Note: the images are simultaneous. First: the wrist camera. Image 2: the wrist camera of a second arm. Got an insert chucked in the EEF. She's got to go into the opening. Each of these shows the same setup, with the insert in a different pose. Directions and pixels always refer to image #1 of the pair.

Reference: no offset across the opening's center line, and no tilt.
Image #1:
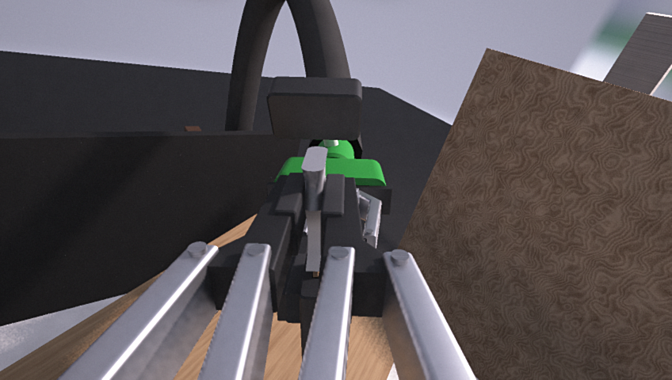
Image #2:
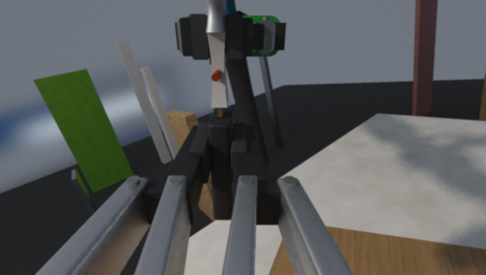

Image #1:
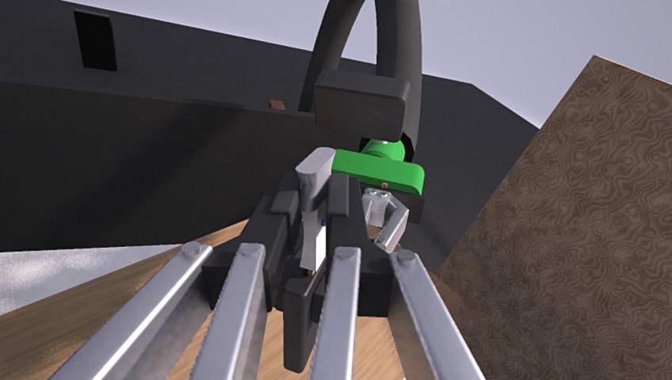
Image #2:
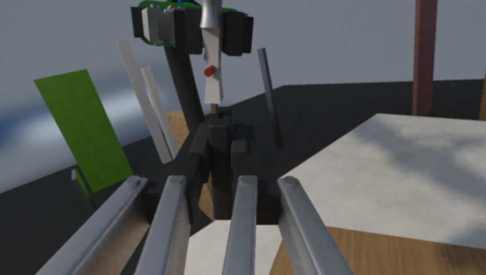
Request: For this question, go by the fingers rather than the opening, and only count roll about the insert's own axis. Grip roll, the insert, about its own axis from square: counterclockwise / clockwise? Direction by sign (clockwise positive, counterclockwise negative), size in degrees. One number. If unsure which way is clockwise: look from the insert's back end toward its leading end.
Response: 17

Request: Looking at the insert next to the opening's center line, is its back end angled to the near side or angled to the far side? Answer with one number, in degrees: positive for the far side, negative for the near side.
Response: 0

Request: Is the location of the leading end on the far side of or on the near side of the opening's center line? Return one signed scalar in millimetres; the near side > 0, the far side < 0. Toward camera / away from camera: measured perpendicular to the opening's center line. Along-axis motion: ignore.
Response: 1.9

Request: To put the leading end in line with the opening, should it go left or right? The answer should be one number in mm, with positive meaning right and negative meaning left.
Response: -2.7

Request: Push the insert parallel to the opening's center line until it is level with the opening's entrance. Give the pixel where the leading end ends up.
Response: (314, 271)

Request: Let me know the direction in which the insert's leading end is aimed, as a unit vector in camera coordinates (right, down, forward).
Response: [-0.05, 0.87, 0.49]

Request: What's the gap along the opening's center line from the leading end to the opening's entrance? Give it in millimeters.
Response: 1.9 mm

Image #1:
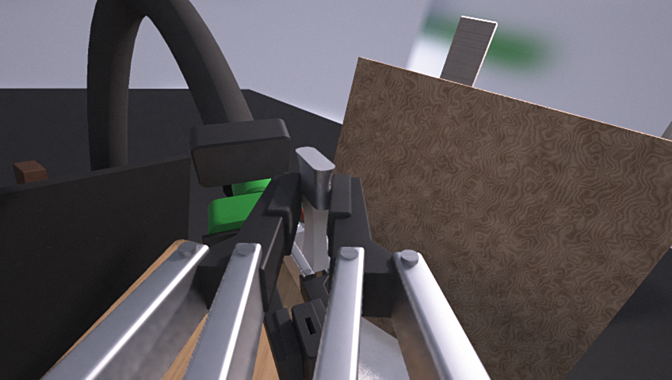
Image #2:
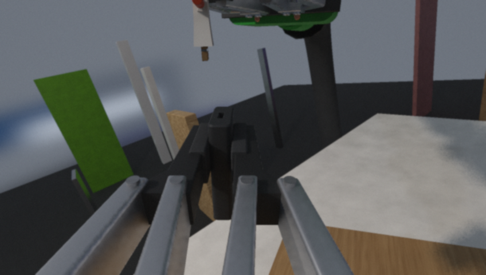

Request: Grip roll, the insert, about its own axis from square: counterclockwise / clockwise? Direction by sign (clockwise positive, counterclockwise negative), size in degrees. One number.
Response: -27

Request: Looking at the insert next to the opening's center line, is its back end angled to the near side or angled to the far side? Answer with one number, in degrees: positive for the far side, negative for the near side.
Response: 0

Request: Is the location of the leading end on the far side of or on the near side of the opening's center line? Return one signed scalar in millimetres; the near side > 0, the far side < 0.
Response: -6.6

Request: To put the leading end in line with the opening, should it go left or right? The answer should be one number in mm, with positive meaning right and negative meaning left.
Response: -3.8

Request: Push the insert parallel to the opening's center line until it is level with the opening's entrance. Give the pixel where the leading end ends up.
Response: (317, 313)

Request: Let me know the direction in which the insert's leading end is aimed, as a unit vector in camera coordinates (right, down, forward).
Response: [-0.02, 0.89, 0.45]

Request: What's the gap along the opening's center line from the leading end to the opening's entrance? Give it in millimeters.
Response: 27.3 mm
